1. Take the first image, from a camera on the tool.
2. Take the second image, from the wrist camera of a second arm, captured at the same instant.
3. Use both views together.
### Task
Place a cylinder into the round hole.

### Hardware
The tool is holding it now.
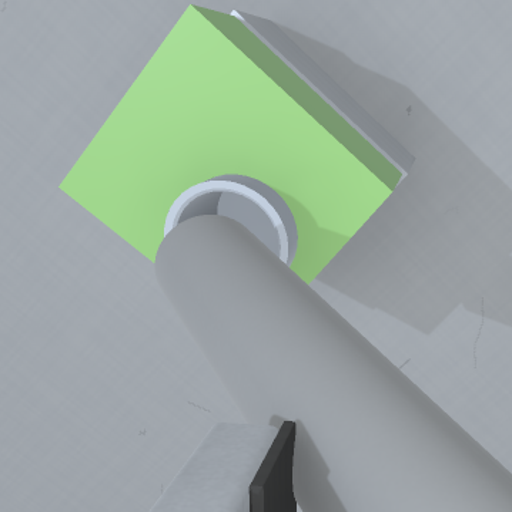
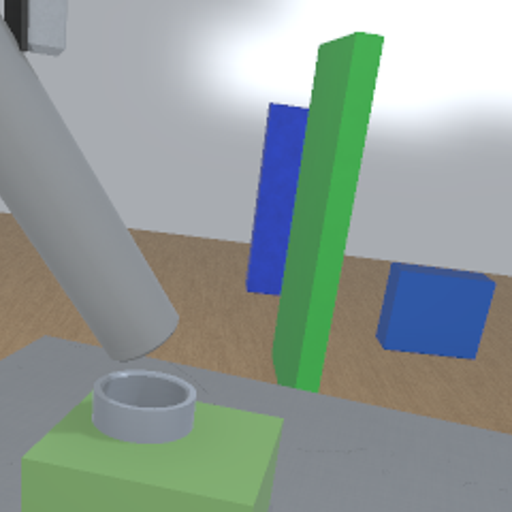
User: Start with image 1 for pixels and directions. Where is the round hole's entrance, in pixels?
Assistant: [226, 242]
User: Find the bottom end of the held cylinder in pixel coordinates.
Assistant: [208, 263]
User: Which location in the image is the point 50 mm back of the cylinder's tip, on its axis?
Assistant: [288, 357]
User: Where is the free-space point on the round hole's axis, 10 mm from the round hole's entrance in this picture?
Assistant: [213, 252]
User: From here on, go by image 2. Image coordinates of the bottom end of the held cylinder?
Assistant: [145, 338]
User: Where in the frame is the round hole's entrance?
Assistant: [145, 389]
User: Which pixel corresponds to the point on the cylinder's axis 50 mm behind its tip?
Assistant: [49, 187]
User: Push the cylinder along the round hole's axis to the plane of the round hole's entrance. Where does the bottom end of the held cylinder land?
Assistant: [141, 388]
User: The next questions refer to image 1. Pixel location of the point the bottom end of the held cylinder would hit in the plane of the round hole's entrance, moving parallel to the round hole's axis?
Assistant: [230, 246]
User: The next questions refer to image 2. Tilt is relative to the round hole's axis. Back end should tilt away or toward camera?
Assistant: away
